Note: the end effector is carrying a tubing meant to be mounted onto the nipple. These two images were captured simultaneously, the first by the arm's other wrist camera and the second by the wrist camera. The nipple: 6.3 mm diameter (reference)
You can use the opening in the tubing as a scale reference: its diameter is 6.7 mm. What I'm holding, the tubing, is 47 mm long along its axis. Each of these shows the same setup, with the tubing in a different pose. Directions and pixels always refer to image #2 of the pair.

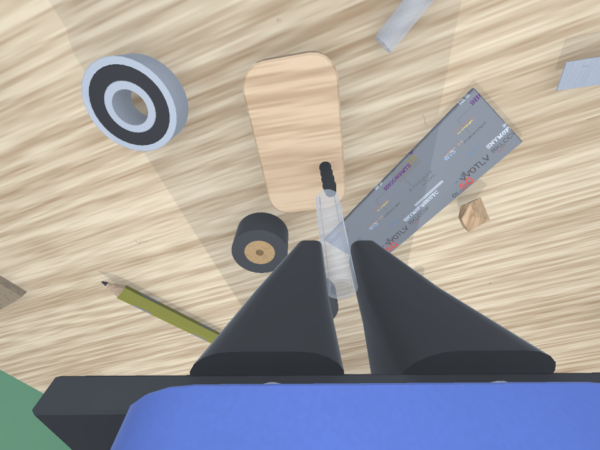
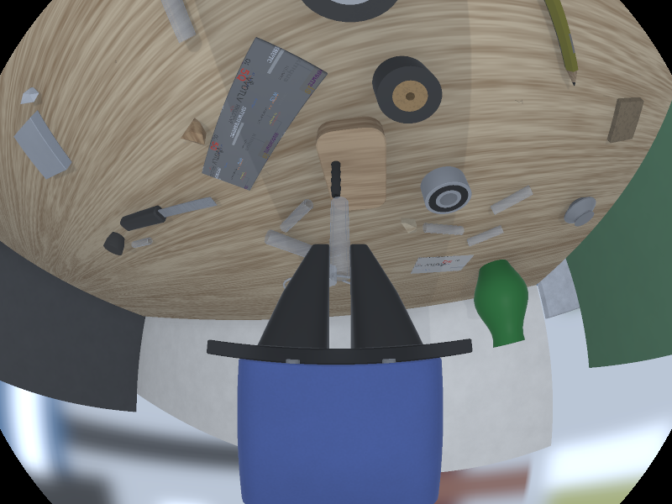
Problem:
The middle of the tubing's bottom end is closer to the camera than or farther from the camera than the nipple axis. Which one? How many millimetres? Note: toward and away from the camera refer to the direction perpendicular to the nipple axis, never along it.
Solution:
Closer, 0.3 mm

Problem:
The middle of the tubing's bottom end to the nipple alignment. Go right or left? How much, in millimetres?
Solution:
Left, 2.1 mm

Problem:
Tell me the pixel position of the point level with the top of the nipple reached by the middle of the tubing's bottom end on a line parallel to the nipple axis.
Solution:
(339, 195)

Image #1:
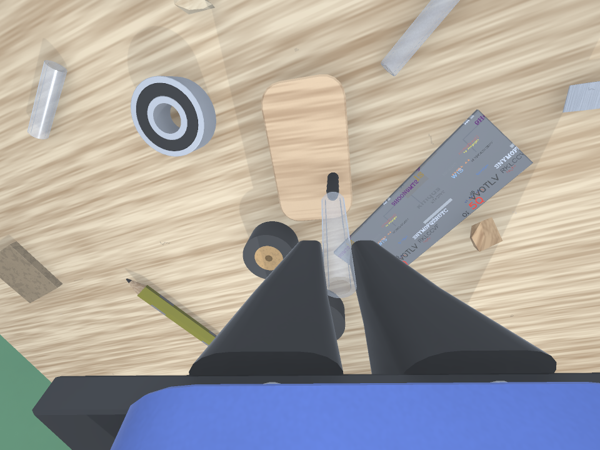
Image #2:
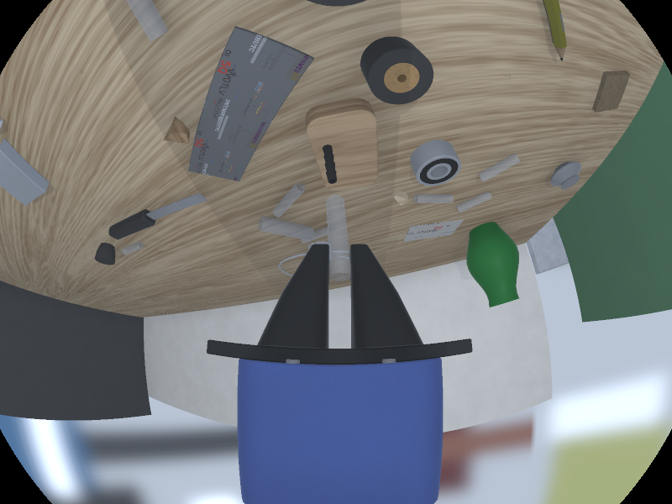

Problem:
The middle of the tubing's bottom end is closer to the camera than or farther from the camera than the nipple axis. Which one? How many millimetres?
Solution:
Farther, 2.2 mm

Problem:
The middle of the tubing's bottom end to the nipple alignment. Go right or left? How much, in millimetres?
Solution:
Right, 0.2 mm

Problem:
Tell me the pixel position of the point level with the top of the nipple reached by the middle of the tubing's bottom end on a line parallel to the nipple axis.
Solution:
(332, 183)

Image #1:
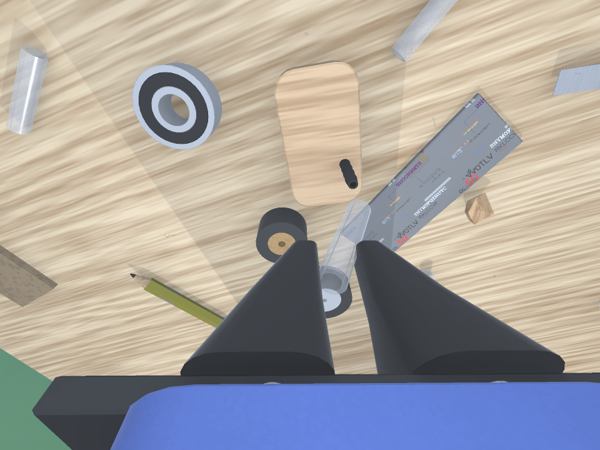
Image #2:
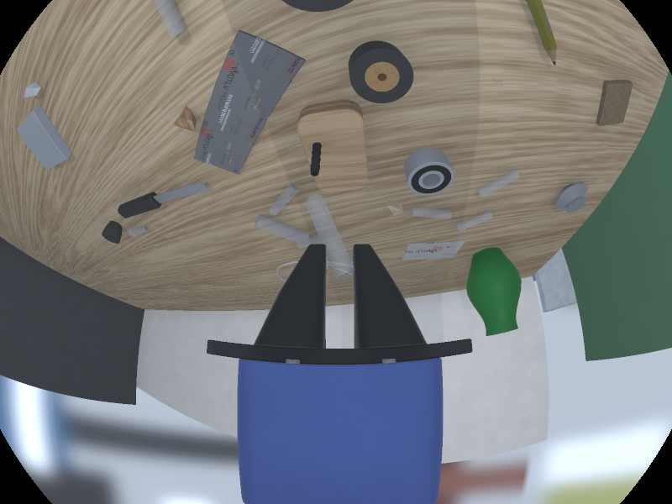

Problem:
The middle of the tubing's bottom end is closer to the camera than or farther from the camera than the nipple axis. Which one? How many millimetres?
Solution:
Closer, 1.5 mm

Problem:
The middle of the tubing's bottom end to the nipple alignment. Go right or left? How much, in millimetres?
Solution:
Left, 0.8 mm

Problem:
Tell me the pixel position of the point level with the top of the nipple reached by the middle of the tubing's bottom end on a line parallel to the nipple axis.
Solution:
(316, 171)
